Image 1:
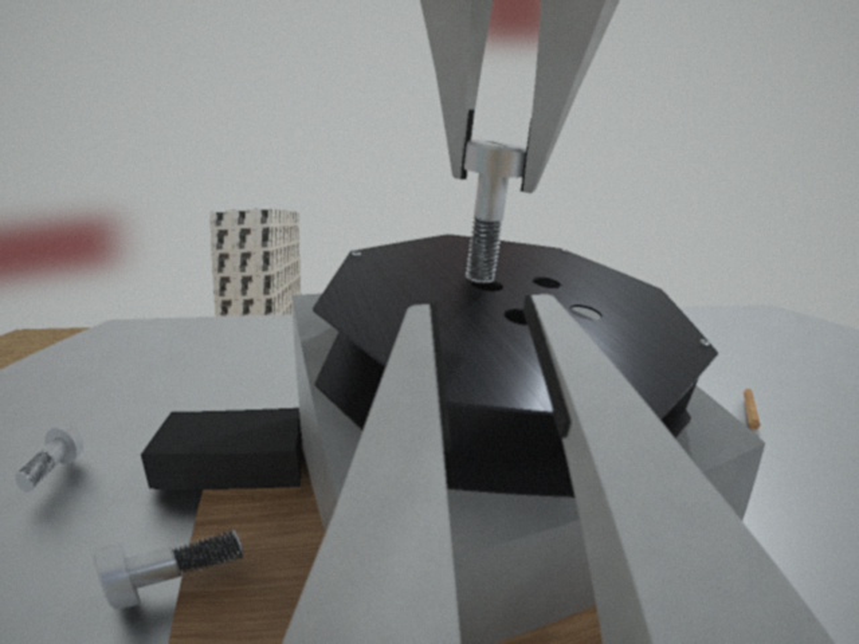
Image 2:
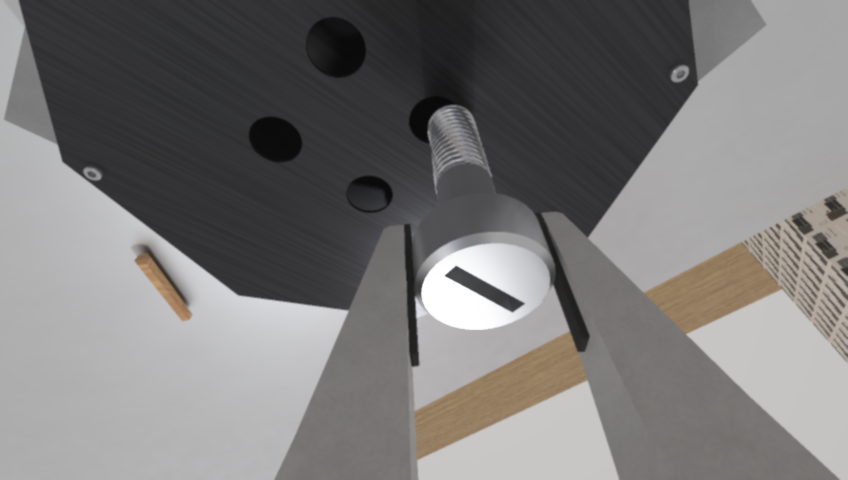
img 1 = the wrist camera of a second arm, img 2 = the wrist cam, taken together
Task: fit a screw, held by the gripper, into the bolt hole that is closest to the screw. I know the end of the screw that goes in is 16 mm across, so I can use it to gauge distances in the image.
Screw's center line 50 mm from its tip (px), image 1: (492, 186)
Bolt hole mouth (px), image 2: (434, 121)
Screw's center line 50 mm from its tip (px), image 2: (472, 224)

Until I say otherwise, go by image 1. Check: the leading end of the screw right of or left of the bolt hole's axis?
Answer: Left
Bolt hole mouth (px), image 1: (487, 284)
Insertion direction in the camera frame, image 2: [-0.06, -0.67, 0.74]
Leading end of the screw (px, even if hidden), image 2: (451, 126)
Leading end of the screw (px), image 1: (479, 277)
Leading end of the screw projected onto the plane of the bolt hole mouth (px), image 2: (450, 122)
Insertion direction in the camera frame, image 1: [-0.09, 0.89, 0.45]
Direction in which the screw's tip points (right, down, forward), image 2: [-0.06, -0.67, 0.74]

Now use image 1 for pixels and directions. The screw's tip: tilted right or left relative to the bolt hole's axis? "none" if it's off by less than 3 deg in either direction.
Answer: none
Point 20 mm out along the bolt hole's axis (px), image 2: (440, 153)

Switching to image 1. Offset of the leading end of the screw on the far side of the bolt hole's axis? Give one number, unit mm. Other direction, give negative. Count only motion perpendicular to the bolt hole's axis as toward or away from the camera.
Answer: 3

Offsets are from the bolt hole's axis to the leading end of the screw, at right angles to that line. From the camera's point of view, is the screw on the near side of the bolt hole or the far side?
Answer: The far side.
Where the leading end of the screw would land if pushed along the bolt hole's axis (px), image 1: (479, 281)
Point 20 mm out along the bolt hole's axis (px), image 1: (492, 249)

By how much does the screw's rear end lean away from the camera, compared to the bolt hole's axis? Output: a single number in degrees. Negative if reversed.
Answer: -0.1

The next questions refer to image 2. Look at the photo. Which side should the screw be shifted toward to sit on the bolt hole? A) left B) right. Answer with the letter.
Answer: A

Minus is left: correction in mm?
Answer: -5 mm
